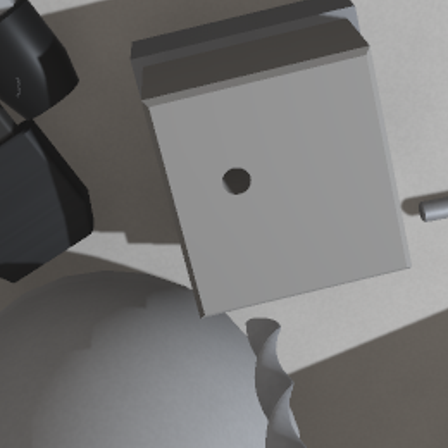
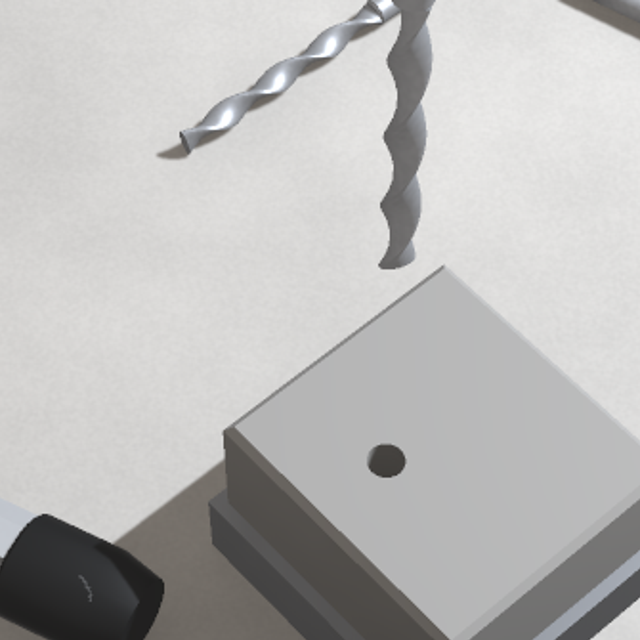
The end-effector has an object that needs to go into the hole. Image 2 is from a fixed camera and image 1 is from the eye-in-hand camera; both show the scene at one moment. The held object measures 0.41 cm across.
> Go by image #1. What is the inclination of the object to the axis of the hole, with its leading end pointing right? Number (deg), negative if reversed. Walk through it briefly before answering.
Leading end at (262, 324)
10 mm back along its center line: (273, 378)
If it were straight, that would be at (273, 378)
The difference has a component of 0.3 px left
At about 9.4 px/mm, that's 0.3 / 9.4 = 0.0 mm
Its rear end leans asin(0.0 / 10) = 0° that way
So: 0

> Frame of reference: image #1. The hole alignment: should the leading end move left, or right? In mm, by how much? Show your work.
Leading end at (262, 324), hole at (236, 181)
Gap along the axis ≈ 39.8 mm
Pushed straight in, it lands at (234, 181)
Its miss has a component of 1.8 px left
Scale that way ≈ 6.25 px/mm
Offset = 1.8 / 6.25 = 0.3 mm
So: 0.3 mm right
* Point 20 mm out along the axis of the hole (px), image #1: (248, 241)
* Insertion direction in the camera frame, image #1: [-0.06, -0.27, 0.96]
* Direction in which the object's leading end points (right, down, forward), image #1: [-0.06, -0.27, 0.96]
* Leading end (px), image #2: (397, 260)
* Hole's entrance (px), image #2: (386, 460)
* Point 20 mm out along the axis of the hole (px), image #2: (392, 367)
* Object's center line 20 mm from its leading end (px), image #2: (405, 130)
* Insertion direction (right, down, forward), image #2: [0.00, 0.41, 0.91]
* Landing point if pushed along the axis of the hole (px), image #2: (384, 461)
